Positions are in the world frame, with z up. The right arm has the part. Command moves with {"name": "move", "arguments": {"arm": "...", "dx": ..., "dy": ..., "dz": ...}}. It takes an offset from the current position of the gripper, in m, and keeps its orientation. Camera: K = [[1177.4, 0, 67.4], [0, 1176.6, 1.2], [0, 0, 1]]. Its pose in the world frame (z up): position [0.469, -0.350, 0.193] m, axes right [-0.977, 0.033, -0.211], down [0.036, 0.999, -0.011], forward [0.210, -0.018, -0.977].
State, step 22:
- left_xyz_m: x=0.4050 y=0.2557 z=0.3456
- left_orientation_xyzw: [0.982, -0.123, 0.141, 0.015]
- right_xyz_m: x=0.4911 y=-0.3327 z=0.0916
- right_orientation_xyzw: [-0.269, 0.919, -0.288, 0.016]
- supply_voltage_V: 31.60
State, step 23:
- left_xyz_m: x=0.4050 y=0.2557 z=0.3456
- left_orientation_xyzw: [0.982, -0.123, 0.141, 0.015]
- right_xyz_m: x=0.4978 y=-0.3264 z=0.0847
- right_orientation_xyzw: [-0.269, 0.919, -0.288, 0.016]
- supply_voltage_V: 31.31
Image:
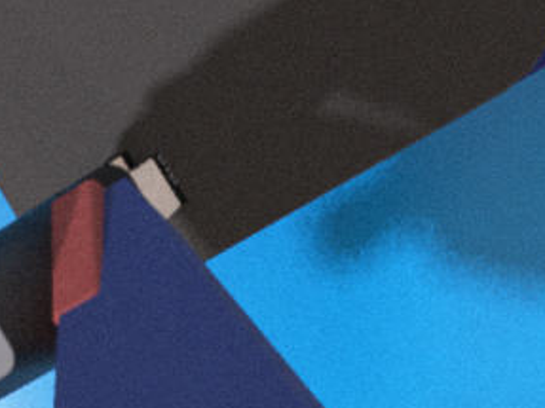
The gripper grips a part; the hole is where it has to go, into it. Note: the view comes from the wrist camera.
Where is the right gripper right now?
x=0.4978 y=-0.3264 z=0.0847
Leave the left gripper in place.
{"name": "move", "arguments": {"arm": "left", "dx": 0.0000, "dy": 0.0000, "dz": 0.0000}}
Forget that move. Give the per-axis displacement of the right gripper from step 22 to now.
x=0.0067 y=0.0063 z=-0.0069
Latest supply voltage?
31.31 V
